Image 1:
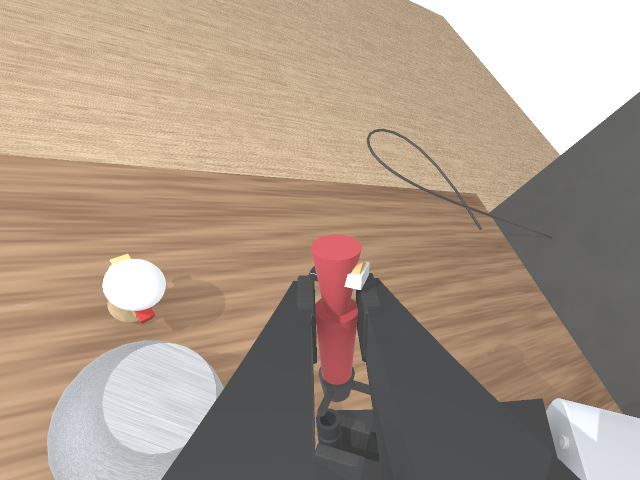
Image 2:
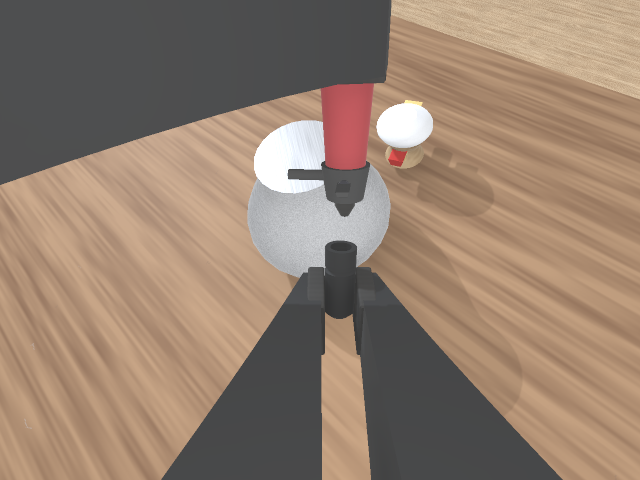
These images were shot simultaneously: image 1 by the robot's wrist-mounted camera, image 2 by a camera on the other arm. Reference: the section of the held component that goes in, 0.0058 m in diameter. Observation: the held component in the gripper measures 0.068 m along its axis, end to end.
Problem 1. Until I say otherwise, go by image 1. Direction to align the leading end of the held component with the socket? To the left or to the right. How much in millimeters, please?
left, 4.0 mm
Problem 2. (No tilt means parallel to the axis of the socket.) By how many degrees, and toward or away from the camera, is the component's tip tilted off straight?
2 degrees, away from the camera.
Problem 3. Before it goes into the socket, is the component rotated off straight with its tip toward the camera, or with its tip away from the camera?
It's rotated with its tip away from the camera.
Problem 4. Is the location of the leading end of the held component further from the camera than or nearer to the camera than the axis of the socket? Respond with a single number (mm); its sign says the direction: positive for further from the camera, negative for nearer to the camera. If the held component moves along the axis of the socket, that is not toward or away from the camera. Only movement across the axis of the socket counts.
-0.9
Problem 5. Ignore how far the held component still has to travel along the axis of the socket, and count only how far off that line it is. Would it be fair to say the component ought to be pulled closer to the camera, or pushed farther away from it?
pushed
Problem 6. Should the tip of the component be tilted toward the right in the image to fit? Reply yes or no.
yes
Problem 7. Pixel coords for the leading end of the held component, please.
(336, 399)
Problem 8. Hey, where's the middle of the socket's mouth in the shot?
(328, 418)
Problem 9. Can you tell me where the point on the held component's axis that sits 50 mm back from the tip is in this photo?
(336, 295)
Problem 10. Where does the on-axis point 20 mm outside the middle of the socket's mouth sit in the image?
(324, 383)
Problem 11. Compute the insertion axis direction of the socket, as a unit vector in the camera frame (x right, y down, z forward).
[0.07, 0.88, 0.47]
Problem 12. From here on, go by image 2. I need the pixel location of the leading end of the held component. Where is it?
(344, 215)
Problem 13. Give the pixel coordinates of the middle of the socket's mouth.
(341, 246)
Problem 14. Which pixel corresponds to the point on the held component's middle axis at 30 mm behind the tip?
(346, 103)
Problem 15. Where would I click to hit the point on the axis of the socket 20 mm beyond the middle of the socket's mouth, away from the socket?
(343, 182)
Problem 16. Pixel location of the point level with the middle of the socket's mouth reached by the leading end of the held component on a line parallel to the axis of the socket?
(343, 252)
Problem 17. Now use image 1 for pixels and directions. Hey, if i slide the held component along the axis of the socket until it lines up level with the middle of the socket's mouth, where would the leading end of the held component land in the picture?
(338, 419)
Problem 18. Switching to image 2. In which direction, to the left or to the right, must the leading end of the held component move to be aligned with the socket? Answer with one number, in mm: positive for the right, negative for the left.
-0.7
